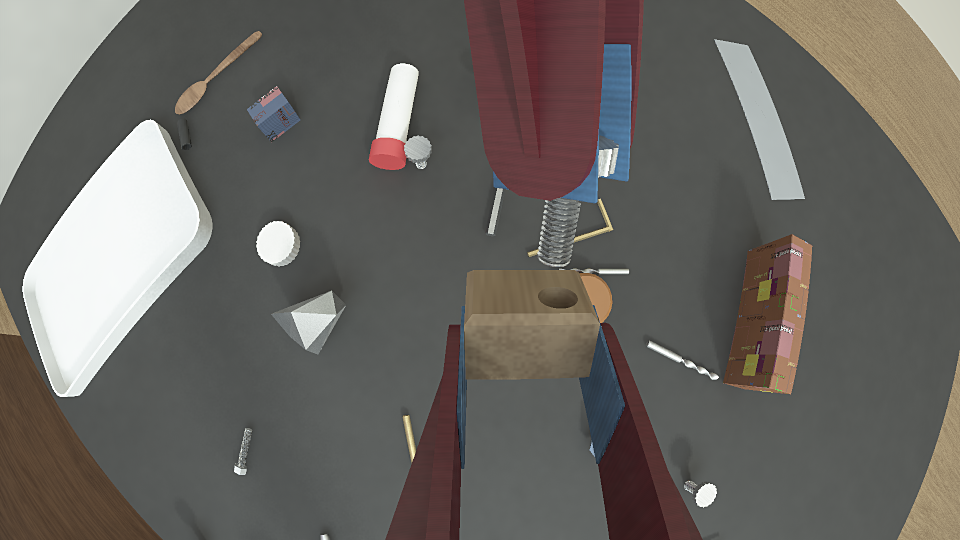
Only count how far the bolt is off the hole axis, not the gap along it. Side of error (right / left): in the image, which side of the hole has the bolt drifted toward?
Left
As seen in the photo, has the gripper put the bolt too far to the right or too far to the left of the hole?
It has put it too far to the left.
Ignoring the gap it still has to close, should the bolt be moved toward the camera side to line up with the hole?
Yes
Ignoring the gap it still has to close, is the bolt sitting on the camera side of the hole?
No
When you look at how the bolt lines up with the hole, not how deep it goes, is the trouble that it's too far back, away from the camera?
Yes
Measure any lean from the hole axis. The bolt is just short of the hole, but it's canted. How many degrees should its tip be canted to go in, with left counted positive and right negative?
-4°
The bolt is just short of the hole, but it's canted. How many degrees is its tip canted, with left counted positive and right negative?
+4°
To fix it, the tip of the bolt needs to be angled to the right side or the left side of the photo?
It needs to be angled to the right side.
